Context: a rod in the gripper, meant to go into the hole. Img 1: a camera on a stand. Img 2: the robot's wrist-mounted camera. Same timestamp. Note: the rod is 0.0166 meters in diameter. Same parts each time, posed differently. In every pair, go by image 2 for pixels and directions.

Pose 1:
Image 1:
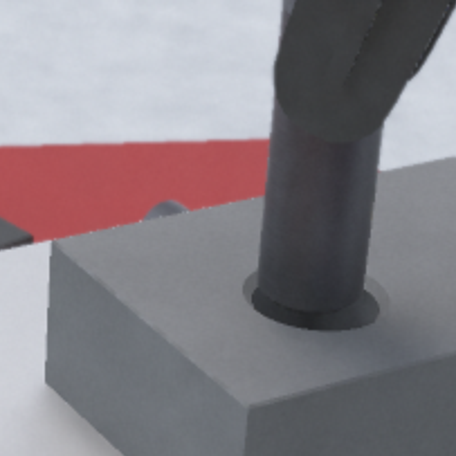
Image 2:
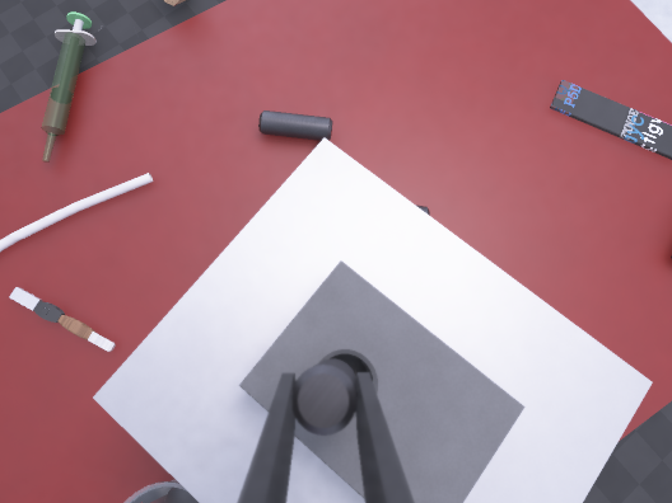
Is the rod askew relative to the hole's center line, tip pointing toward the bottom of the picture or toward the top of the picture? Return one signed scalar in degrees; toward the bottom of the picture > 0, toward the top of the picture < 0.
-1
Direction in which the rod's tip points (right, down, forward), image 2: [0.06, 0.27, 0.96]

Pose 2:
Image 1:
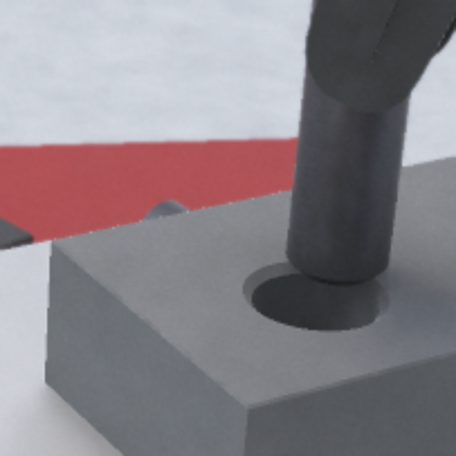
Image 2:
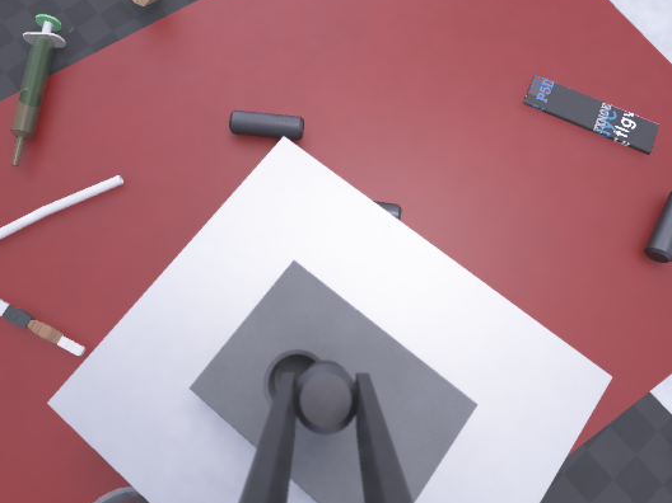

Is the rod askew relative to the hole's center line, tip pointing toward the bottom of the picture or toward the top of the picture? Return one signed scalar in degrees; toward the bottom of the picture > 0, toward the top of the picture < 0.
0
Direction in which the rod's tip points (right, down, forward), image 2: [0.00, 0.29, 0.96]
